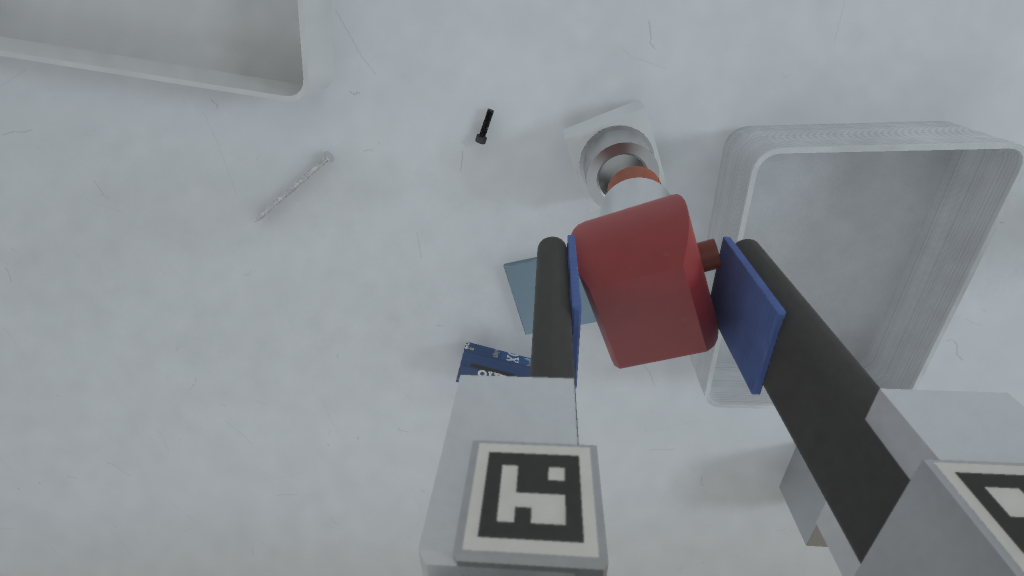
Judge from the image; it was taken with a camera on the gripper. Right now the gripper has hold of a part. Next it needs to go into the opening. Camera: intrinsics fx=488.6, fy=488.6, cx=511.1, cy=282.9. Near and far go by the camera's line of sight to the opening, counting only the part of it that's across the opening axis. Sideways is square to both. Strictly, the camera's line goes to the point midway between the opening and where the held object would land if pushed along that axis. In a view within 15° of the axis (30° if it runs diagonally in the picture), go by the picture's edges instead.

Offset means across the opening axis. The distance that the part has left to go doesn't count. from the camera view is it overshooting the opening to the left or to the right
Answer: to the right
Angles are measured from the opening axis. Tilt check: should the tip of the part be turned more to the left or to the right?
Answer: left
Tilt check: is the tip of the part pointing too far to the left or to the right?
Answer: right
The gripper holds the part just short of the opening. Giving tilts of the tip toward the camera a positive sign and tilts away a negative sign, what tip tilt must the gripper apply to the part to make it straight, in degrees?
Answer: +3°
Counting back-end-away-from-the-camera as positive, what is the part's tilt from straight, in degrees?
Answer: -3 degrees
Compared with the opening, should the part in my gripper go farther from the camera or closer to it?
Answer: It should go farther from the camera.
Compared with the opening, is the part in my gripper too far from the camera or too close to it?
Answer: It's too close to the camera.
